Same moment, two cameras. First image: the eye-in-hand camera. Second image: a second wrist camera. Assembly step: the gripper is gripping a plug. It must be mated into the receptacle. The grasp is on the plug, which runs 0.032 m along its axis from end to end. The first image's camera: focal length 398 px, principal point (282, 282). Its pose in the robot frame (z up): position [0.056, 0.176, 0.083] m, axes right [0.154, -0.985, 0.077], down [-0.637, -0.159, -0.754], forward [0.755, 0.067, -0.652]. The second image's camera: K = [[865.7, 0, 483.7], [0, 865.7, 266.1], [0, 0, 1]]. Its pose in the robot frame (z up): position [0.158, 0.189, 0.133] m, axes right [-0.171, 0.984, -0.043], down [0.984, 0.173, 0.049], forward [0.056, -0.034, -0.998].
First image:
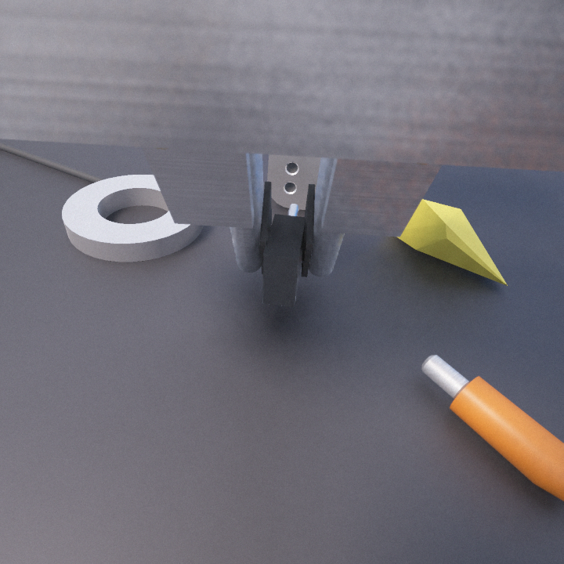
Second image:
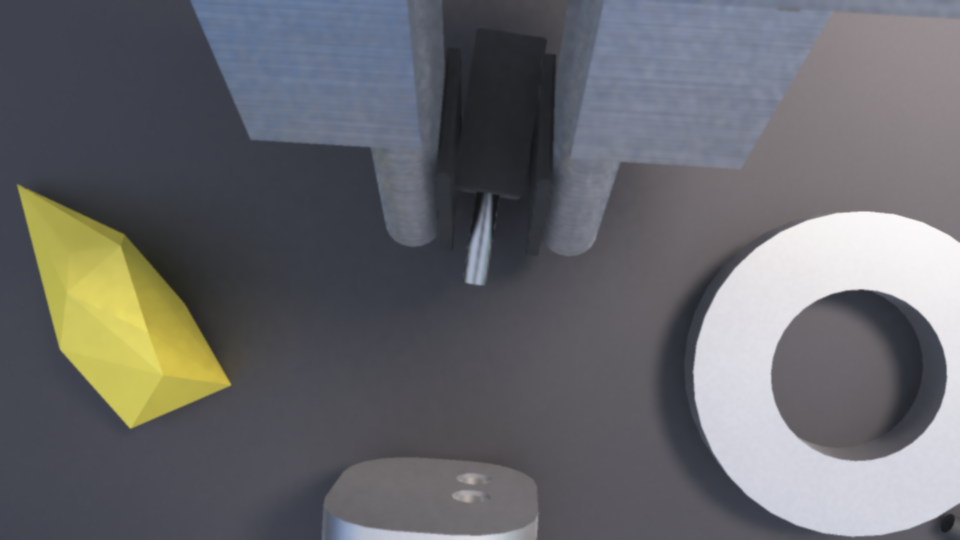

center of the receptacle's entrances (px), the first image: (291, 178)
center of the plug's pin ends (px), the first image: (293, 218)
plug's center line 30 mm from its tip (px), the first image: (280, 276)
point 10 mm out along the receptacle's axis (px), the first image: (290, 191)
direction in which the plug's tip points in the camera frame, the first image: [0.13, -0.64, 0.76]
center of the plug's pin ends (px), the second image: (474, 280)
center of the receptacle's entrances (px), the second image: (472, 487)
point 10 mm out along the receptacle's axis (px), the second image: (477, 416)
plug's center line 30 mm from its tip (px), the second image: (508, 63)
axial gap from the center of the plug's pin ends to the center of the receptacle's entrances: 28.9 mm
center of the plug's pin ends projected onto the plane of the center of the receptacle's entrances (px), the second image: (462, 486)
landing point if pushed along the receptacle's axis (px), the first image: (294, 178)
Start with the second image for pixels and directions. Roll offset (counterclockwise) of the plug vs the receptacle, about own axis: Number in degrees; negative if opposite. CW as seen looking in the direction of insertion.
2
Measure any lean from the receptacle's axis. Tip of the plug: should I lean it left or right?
Right.
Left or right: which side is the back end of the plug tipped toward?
Right
